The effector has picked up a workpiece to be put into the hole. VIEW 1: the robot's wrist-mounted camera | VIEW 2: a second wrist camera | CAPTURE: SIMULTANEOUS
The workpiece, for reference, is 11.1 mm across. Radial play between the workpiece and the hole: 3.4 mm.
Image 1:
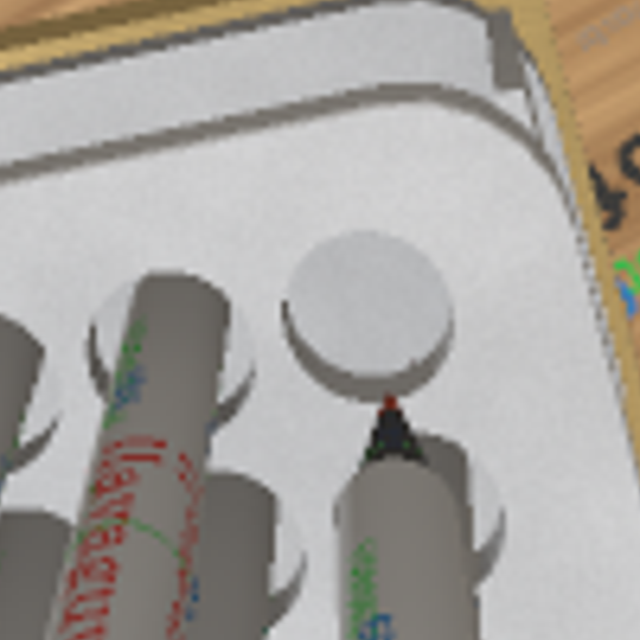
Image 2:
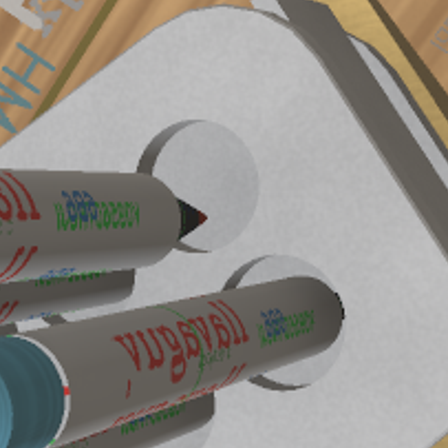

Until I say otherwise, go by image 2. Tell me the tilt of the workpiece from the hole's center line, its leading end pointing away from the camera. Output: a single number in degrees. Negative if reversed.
1.3
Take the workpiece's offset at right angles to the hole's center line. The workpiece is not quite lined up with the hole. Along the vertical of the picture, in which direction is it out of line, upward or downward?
Downward
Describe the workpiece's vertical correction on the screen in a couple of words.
Move it up
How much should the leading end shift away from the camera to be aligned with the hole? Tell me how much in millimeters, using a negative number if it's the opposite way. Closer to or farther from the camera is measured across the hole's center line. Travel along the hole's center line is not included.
3.4
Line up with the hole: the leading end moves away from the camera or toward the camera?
Away
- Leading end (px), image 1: x=390, y=398
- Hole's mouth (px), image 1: x=368, y=317
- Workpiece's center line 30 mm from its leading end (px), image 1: x=400, y=567
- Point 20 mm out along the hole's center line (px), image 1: x=366, y=414
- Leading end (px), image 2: x=203, y=217
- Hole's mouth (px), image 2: x=195, y=186
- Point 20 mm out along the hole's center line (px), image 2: x=135, y=188
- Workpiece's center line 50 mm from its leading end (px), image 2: x=31, y=224
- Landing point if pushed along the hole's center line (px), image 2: x=221, y=216
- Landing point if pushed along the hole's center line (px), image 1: x=389, y=365
